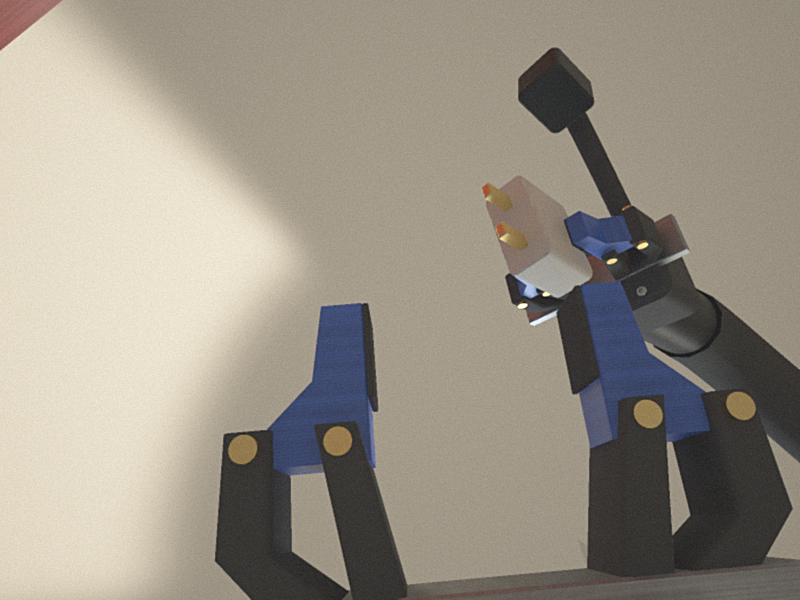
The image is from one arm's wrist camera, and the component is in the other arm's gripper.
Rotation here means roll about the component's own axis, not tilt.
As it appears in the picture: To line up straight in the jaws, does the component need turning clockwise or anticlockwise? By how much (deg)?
Clockwise, 5.3°
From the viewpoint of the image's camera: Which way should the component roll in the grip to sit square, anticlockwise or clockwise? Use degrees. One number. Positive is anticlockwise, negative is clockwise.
-5.3
